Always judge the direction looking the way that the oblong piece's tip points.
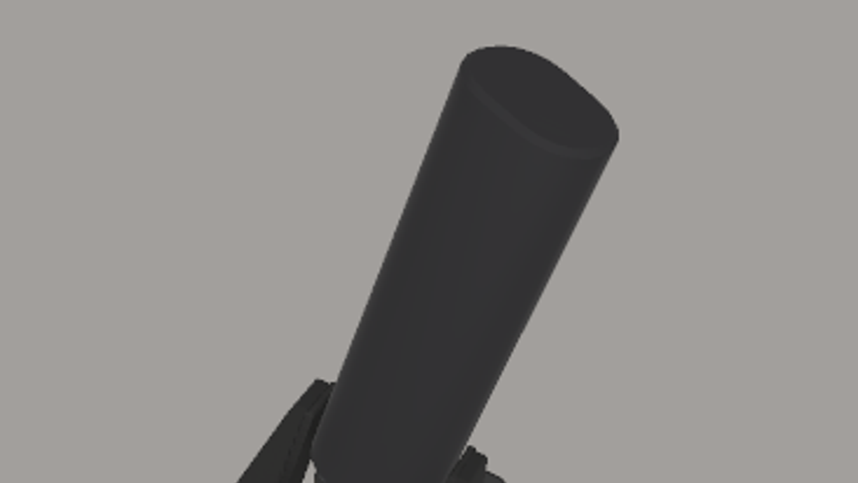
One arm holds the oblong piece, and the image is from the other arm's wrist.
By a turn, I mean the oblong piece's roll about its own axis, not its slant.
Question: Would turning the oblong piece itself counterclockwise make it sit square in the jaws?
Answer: no
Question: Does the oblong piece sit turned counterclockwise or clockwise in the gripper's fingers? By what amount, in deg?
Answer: counterclockwise, 21°
